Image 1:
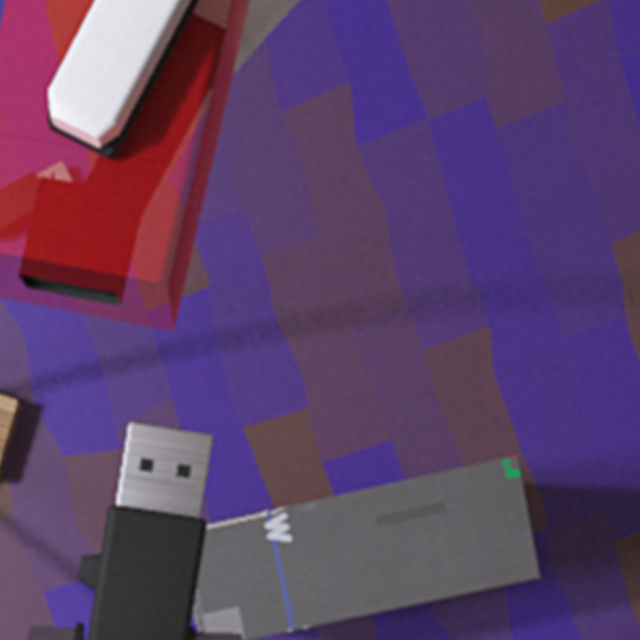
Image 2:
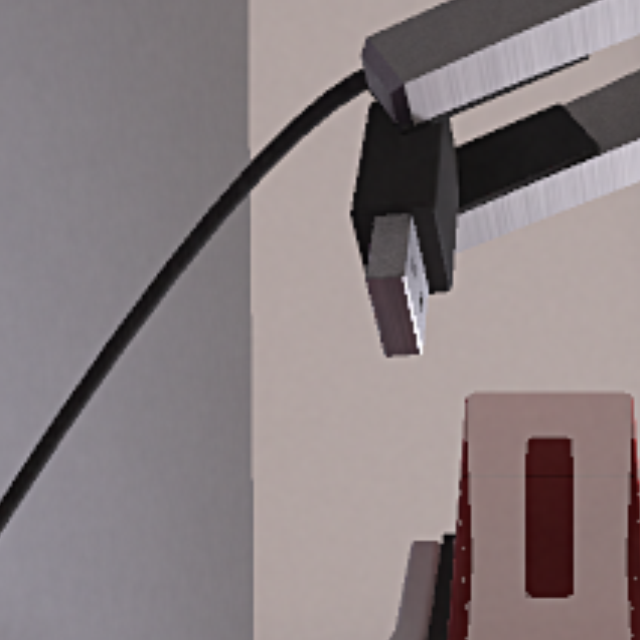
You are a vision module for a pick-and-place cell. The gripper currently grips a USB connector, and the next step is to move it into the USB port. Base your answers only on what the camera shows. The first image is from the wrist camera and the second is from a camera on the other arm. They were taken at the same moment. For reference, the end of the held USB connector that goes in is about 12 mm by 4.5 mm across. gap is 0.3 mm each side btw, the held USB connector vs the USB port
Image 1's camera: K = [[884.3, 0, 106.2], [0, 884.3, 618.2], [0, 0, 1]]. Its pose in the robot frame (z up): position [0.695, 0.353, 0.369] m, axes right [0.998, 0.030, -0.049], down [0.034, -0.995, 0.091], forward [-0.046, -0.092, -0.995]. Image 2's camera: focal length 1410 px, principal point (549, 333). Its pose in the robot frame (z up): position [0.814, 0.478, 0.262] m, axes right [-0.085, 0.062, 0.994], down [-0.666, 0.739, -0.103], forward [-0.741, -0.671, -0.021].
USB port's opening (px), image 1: (70, 290)
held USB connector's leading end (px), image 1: (171, 430)
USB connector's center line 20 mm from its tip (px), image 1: (148, 568)
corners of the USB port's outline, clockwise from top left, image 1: (17, 273), (116, 292), (121, 306), (26, 288)
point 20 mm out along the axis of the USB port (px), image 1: (35, 448)
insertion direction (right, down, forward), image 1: [0.22, -0.97, -0.05]
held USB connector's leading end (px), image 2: (394, 318)
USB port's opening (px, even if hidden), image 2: (549, 479)
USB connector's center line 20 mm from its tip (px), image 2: (406, 214)
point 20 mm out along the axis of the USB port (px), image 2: (549, 370)
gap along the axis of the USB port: 11.4 mm
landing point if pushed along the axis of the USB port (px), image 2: (385, 380)
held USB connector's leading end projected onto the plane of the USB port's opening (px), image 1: (189, 351)
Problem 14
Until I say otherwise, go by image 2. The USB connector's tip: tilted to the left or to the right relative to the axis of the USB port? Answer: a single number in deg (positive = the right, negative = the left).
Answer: 1
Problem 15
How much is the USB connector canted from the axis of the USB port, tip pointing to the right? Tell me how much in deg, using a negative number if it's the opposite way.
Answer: 1
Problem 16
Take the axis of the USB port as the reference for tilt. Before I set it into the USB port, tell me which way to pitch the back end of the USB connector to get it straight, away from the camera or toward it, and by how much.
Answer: Away from the camera by 4°
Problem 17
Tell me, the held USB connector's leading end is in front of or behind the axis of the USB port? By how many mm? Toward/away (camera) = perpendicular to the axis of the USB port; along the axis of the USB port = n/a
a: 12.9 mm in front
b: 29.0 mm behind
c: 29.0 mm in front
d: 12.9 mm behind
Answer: a
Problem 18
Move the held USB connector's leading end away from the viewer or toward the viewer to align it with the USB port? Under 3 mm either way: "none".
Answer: away
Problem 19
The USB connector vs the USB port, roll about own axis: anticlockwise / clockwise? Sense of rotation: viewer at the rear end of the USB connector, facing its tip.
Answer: clockwise
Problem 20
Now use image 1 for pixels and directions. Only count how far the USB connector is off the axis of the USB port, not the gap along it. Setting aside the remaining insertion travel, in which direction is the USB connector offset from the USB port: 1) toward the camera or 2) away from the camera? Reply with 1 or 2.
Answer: 2
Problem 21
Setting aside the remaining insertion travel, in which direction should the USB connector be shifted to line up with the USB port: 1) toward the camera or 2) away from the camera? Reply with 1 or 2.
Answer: 1
